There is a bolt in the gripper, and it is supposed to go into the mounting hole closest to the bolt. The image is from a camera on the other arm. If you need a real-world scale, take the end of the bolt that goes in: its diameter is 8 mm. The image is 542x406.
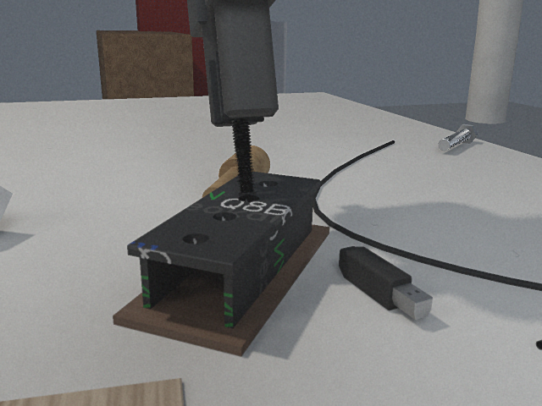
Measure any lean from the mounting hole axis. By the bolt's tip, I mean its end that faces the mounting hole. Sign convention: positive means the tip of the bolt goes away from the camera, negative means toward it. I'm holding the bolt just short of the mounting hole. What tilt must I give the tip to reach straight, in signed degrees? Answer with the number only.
18.2
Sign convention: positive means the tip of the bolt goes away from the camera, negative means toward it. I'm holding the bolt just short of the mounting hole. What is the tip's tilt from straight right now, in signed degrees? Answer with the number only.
-18.2
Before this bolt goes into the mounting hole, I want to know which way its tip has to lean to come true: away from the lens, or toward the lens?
Away from the lens
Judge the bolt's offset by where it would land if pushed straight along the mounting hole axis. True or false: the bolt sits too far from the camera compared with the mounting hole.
True
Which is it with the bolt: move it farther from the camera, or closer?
Move it closer to the camera, 2.0 mm.
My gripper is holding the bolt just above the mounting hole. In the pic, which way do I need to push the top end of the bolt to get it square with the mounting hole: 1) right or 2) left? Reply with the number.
1
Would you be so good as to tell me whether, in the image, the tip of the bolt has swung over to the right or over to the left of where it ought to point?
It has swung 5.4° over to the right.
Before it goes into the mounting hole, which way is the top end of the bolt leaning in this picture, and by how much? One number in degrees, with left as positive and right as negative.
5.4°
